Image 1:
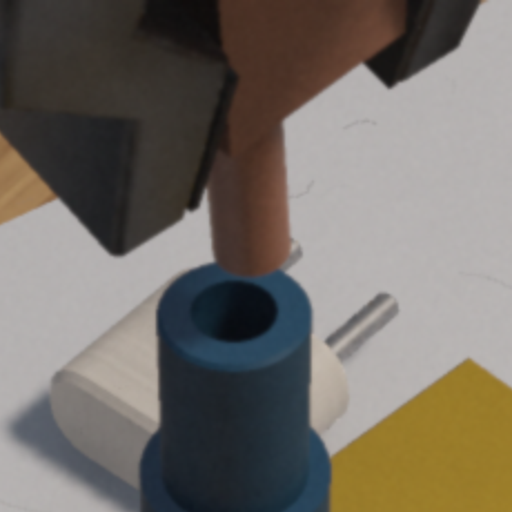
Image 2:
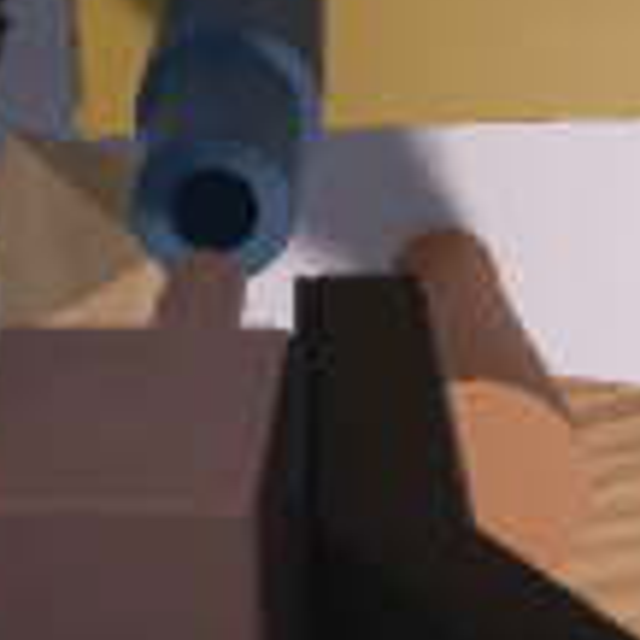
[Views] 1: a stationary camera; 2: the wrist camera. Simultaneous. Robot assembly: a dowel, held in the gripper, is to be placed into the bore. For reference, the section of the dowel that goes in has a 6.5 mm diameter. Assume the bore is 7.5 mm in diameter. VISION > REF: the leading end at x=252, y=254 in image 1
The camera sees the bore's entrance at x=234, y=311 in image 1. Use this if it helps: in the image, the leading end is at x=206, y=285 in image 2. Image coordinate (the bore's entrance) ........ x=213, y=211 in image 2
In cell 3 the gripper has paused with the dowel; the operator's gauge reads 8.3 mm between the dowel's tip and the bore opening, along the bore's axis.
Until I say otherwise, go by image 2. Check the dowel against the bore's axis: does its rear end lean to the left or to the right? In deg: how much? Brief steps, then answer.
Leading end at x=206, y=285
30 mm back along its center line: x=136, y=514
If it were straight, that would be at x=171, y=513
The difference has a component of 34.6 px to the left
At about 16.5 px/mm, that's 34.6 / 16.5 = 2.1 mm
Its rear end leans asin(2.1 / 30) = 4° that way, so its leading end points to the right
Answer: 4° left
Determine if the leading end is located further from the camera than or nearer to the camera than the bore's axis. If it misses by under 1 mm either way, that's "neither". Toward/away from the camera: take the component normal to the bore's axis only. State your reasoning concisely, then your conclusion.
Image 2: leading end at x=206, y=285, bore at x=213, y=211
Image 1: leading end at x=252, y=254, bore at x=234, y=311
Let g be the gap along the axis, d the offset away from image 2's camera, and s the offset to the right in image 2
s ≈ 0.4 mm
In image 2 it looks 5.5 mm out along the axis: 0.41 g + 0.91 d = 5.5
In image 1 it looks 4.7 mm out along the axis: 0.7 g - 0.6 d + 0.38 s = 4.7
Solving: g = 8.4 mm, d = 2.2 mm
Answer: further
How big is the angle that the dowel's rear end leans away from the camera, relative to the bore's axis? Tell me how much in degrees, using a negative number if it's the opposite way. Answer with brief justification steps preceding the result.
If it were straight, the dowel would be seen about 27° from end-on
It's seen about 28° from end-on
Its rear end leans 28 - 27 = 1° further from the camera, so its leading end points nearer to the camera
Answer: +1
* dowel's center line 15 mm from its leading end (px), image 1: x=242, y=123
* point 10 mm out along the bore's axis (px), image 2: x=204, y=267
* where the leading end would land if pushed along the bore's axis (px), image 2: x=214, y=237
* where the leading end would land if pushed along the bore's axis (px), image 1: x=252, y=325
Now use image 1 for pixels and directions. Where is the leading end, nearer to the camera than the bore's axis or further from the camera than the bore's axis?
nearer
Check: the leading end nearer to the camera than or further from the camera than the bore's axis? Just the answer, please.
nearer
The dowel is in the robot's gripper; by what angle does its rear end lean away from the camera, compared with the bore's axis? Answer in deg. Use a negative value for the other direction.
-3
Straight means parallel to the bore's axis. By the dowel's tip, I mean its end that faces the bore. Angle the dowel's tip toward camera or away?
toward
